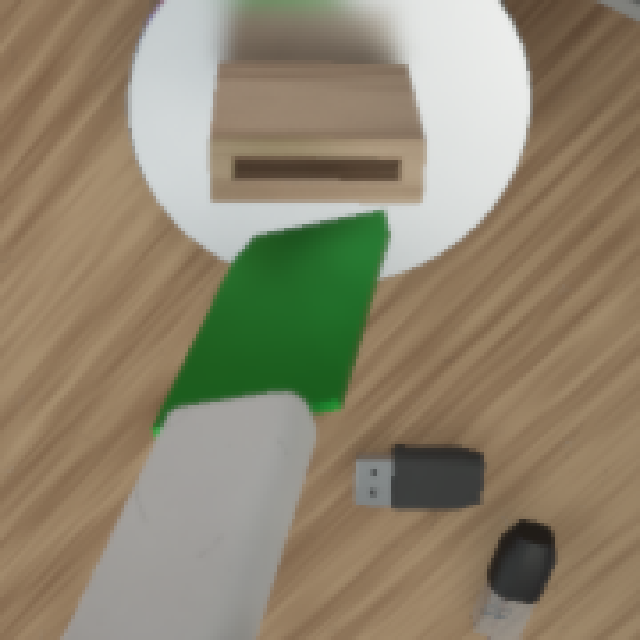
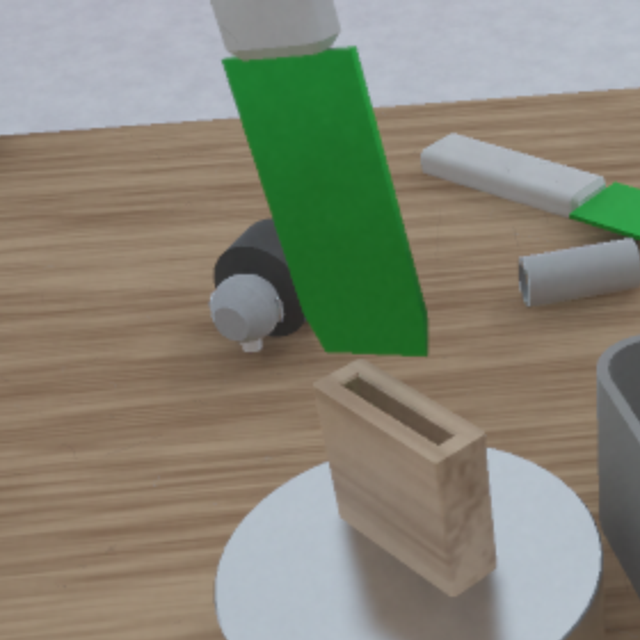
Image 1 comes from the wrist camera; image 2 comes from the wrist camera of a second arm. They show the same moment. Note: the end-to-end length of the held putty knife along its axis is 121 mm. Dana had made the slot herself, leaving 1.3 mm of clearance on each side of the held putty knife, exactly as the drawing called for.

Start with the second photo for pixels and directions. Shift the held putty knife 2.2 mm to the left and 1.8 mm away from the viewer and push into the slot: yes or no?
No. That move goes the wrong way. Tilt the held putty knife's tail end 7 degrees to the right and 10 degrees toward the viewer, pivoting on its tip. Twist it 19 degrees clockwise, as seen from its tail end. Shift the held putty knife 2.2 mm to the right and 1.8 mm away from the viewer. Then guide it straight in.

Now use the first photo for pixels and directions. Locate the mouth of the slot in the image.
(316, 170)

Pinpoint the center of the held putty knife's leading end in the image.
(320, 223)

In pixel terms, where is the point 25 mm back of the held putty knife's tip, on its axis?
(289, 303)

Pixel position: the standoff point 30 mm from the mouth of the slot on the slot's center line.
(321, 257)

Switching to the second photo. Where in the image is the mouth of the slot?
(396, 407)

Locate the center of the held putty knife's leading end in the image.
(376, 353)

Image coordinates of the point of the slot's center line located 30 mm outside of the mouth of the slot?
(375, 269)

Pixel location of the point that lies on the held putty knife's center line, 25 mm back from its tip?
(337, 223)

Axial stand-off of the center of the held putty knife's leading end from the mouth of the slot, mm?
13.9 mm

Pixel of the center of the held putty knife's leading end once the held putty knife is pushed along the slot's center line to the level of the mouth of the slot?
(385, 414)

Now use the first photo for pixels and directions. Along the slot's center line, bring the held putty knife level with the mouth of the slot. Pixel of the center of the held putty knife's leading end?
(317, 185)

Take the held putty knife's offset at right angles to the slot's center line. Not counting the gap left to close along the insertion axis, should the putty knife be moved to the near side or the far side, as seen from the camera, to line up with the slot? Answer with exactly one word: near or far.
near

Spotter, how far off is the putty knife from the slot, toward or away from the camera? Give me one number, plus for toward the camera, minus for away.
-2.8 mm
